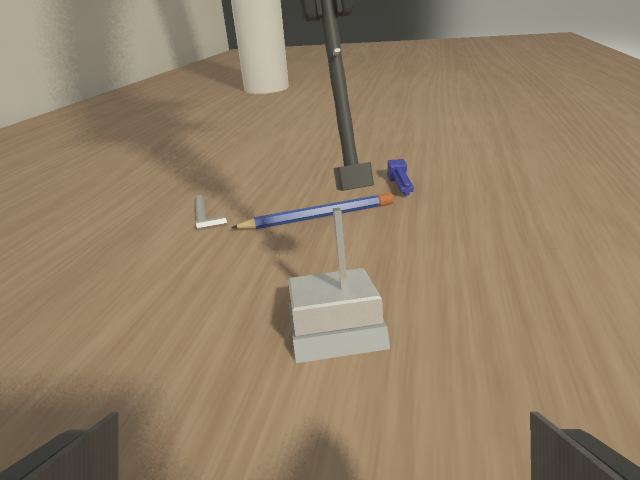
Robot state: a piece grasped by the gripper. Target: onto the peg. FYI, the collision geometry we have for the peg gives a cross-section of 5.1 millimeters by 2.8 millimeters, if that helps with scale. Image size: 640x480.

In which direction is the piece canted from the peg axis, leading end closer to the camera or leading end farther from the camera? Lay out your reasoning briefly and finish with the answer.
If it were straight, the piece would be seen about 79° from end-on
It's seen about 87° from end-on
Its back end leans 87 - 79 = 8° farther from the camera, so its leading end points closer to the camera
Final answer: Closer
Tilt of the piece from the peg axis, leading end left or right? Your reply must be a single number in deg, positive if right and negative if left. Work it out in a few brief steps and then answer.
Leading end at [354, 187]
50 mm back along its center line: [334, 59]
If it were straight, that would be at [344, 54]
The difference has a component of 9.9 px left
At about 2.65 px/mm, that's 9.9 / 2.65 = 3.7 mm
Its back end leans asin(3.7 / 50) = 4° that way, so its leading end points right
Final answer: 4
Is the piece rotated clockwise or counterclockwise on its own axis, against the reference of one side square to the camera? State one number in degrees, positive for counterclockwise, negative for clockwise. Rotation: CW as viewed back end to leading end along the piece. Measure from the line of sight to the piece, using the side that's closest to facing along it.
10
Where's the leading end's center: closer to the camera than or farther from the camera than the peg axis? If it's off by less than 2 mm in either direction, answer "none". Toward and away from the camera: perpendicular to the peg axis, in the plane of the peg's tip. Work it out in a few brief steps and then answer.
Leading end at [354, 187], peg at [336, 209]
Gap along the axis ≈ 6.8 mm
Pushed straight on, it lands at [356, 204]
Its miss has a component of 3.4 px farther from the camera
Scale that way ≈ 0.57 px/mm
Offset = 3.4 / 0.57 = 6.0 mm
Final answer: Farther
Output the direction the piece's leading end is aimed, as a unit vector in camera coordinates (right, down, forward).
[0.17, 0.97, 0.16]
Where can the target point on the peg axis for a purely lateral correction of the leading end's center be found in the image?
[335, 192]
